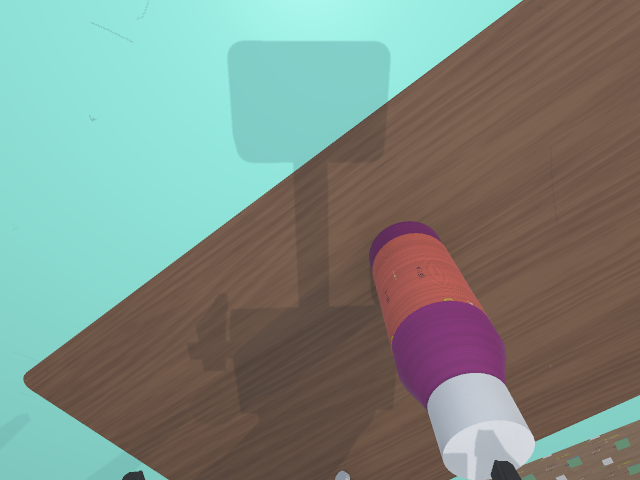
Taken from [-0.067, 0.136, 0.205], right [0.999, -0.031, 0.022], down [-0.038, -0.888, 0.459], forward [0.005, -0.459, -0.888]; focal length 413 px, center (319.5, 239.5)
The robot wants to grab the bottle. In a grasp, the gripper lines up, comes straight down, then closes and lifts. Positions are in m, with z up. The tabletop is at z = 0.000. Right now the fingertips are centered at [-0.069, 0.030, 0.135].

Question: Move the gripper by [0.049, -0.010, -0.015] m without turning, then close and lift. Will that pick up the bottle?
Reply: Yes
